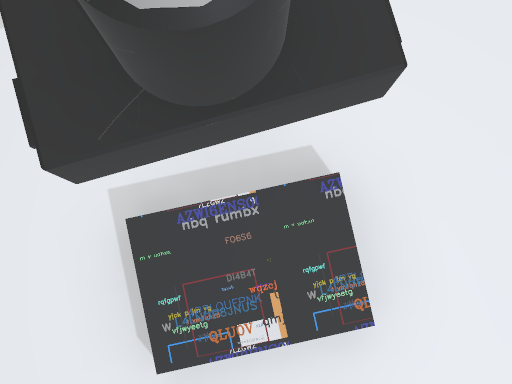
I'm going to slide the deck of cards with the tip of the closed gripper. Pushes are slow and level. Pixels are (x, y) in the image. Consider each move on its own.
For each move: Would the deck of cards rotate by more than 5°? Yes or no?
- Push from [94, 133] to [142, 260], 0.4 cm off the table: Yes
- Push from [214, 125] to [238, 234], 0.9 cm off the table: No
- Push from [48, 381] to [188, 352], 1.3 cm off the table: Yes
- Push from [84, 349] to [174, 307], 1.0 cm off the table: No
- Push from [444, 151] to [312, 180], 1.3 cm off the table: Yes
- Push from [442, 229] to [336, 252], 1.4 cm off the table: No
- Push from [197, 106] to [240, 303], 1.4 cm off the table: Yes
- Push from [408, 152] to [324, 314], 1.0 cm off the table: Yes
